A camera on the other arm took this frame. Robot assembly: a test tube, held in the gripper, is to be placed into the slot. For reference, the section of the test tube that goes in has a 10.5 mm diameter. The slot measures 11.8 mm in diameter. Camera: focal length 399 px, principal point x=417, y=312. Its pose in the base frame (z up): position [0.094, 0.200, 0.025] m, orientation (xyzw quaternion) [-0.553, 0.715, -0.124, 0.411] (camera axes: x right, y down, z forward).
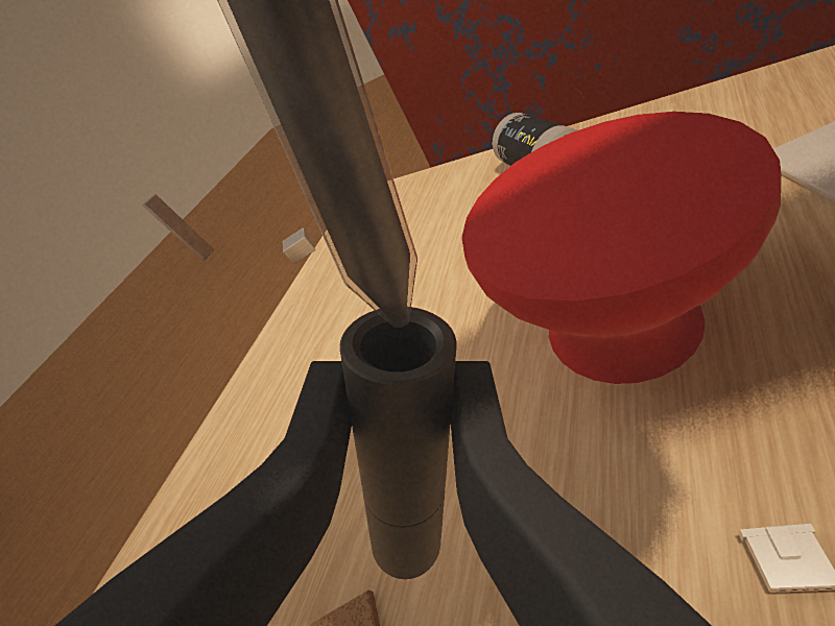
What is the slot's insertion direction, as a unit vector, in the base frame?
[-0.11, 0.45, -0.89]
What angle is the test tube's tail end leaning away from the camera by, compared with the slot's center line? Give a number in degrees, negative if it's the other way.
+3
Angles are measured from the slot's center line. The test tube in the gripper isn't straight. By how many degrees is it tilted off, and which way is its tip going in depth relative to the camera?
3°, tip toward the camera
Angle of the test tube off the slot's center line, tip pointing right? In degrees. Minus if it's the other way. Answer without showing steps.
+15
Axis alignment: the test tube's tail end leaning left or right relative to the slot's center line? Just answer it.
Left
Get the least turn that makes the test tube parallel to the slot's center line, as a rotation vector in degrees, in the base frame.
[15, -2, -3]
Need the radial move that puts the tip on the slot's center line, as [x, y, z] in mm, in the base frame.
[0.0, 0.4, 0.2]
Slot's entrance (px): x=398, y=339
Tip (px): x=400, y=322
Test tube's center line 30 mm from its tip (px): x=318, y=103
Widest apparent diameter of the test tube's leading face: 18 px
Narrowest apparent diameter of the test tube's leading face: 10 px
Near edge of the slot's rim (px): x=399, y=366
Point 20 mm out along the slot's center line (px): x=393, y=216
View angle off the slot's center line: 49°
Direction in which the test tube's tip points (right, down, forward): [0.27, 0.79, 0.56]
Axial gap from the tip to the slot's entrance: 3 mm
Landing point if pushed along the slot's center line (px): x=401, y=339
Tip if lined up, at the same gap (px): x=397, y=322
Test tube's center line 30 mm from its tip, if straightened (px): x=393, y=93
